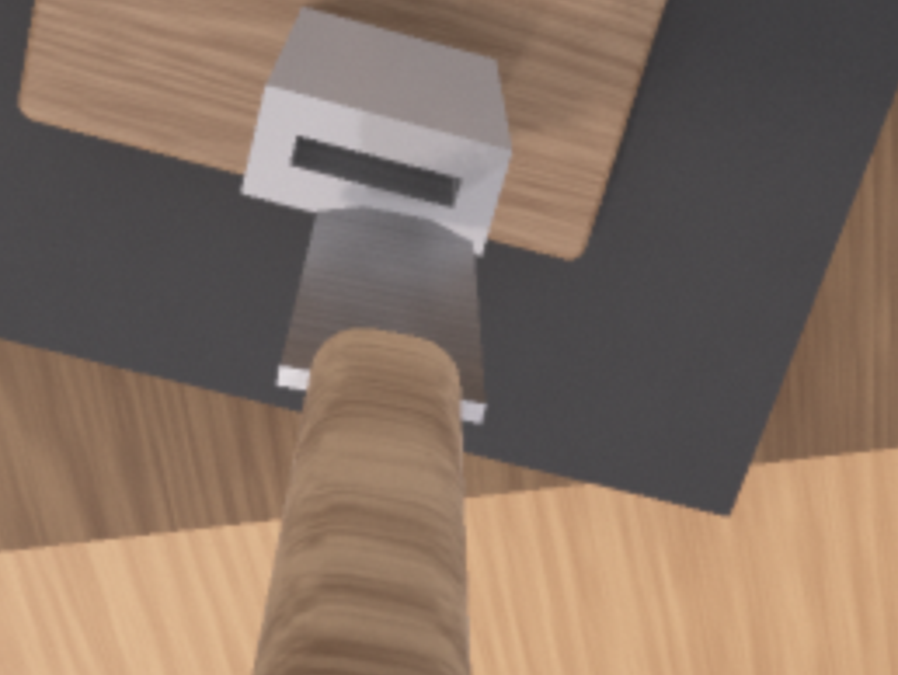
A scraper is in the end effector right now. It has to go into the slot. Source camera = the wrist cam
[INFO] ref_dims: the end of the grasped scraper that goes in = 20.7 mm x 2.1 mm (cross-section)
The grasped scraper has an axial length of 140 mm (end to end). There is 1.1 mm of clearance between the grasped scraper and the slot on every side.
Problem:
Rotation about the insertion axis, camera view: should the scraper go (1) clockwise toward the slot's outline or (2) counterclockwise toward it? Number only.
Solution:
1

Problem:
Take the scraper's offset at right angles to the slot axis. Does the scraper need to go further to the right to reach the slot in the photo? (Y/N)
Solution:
N

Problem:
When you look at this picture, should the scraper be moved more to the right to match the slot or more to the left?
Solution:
left

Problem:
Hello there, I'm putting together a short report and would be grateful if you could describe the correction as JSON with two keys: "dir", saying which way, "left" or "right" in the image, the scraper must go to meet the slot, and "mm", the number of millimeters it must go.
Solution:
{"dir": "left", "mm": 3.3}

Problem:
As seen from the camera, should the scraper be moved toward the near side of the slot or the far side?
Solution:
near

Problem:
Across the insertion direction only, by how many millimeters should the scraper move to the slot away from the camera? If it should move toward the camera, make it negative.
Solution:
-5.2 mm
